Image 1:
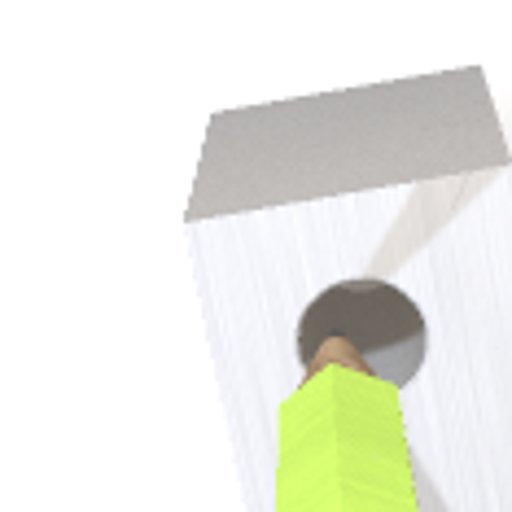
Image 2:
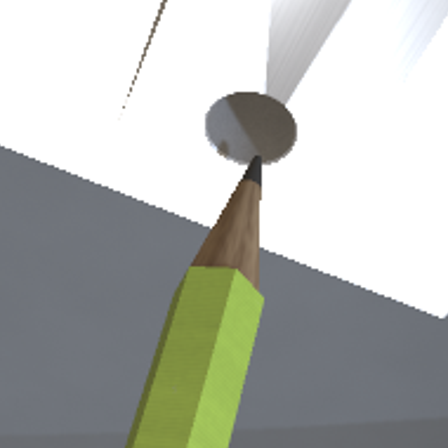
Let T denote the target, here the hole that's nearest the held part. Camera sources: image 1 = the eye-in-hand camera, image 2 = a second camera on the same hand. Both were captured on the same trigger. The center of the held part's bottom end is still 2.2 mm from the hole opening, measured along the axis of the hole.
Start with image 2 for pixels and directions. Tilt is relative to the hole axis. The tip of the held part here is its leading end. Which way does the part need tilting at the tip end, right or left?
Left
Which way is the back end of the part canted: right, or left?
It's canted left.
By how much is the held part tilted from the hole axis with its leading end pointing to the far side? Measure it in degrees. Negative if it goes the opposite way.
-1
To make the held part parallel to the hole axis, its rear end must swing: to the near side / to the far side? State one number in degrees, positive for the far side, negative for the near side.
-1
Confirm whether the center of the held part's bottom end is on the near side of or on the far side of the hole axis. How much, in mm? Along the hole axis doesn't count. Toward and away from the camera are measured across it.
2 mm to the far side
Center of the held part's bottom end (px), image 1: (335, 333)
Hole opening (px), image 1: (362, 341)
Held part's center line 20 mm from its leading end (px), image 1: (341, 410)
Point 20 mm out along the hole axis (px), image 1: (365, 427)
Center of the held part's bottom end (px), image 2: (257, 158)
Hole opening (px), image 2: (250, 130)
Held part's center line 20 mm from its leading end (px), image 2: (225, 270)
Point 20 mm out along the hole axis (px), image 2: (225, 238)
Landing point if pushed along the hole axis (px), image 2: (259, 147)
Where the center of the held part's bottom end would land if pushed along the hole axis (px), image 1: (335, 325)
